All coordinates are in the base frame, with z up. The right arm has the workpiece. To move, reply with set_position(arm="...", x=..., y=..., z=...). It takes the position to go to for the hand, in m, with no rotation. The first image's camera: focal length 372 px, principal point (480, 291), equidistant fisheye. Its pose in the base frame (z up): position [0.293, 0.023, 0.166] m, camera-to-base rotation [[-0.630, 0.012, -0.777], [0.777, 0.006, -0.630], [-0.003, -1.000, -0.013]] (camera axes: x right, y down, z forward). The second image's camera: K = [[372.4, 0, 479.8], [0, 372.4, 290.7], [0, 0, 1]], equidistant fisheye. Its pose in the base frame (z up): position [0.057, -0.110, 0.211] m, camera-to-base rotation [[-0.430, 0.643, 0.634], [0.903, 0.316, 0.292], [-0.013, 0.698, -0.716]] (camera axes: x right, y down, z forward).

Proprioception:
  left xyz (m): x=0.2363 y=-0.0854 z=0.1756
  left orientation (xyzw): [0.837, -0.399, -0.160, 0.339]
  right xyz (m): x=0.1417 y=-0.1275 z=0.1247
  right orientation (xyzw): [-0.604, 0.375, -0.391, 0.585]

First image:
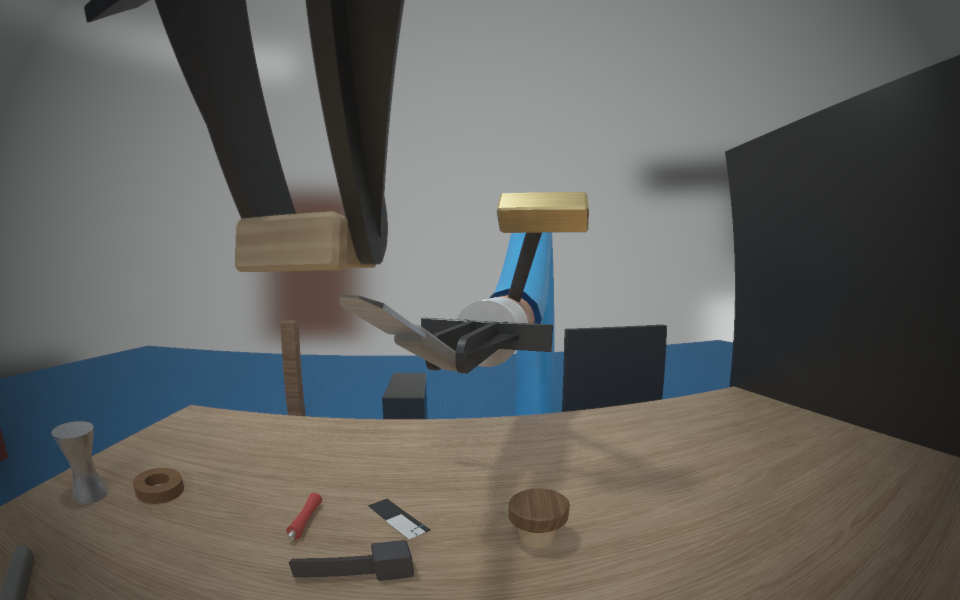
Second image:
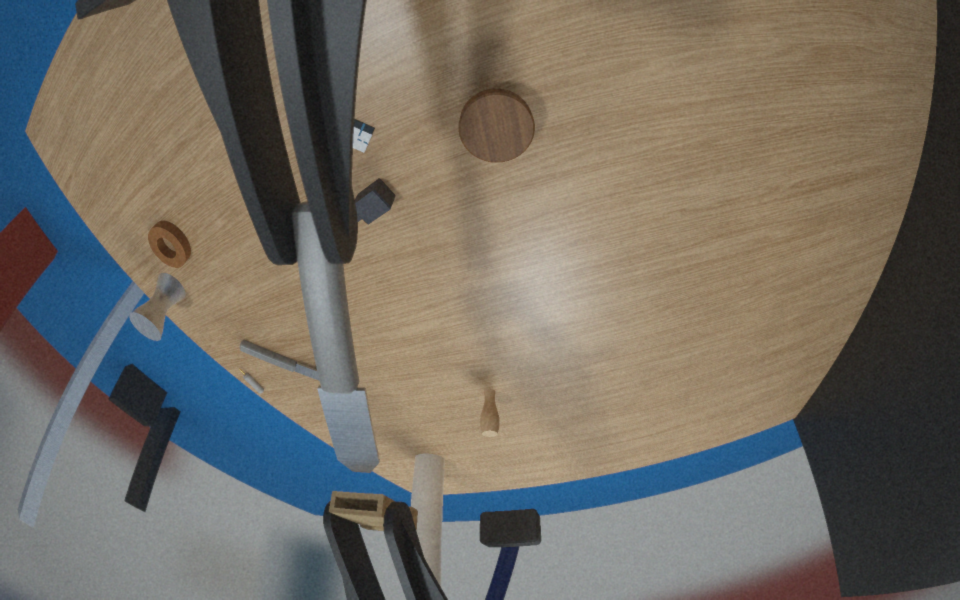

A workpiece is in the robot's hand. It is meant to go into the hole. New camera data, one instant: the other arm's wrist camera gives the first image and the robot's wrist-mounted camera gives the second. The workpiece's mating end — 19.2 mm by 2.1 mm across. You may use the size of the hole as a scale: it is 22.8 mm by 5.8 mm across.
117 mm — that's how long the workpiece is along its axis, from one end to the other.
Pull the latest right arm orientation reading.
[-0.604, 0.375, -0.391, 0.585]

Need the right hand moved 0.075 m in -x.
set_position(arm="right", x=0.0667, y=-0.1275, z=0.1247)

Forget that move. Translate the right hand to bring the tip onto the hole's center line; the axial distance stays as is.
set_position(arm="right", x=0.1439, y=-0.1298, z=0.1396)
